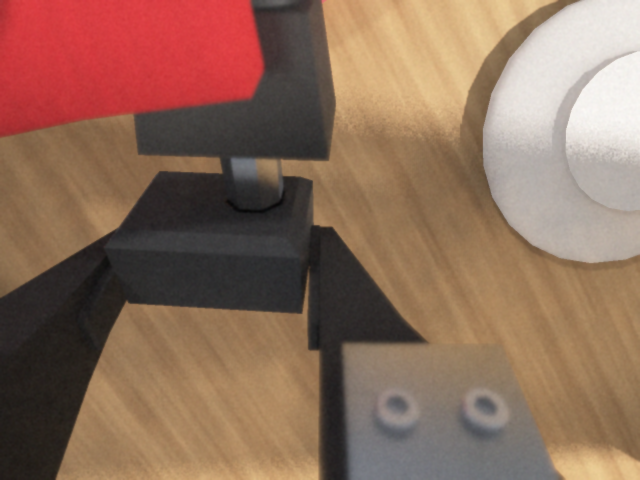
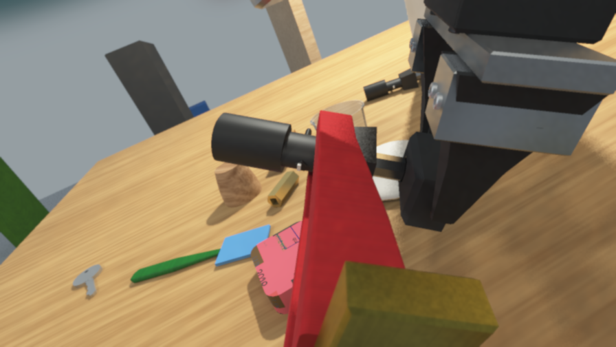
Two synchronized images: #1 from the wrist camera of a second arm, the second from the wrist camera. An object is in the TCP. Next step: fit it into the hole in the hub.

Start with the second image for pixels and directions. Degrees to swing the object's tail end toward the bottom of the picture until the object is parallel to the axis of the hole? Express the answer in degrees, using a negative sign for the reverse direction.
0
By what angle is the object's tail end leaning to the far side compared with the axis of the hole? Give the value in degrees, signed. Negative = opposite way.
0
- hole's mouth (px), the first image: (255, 195)
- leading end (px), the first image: (255, 194)
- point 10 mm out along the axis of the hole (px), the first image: (249, 145)
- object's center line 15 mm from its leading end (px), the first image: (245, 115)
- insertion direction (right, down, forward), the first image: [0.00, 0.76, 0.65]
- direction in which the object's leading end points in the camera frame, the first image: [0.01, 0.76, 0.65]
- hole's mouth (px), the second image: (402, 169)
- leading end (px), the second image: (402, 169)
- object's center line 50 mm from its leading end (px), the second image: (286, 148)
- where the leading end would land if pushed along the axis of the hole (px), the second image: (402, 169)
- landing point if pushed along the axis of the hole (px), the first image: (255, 195)
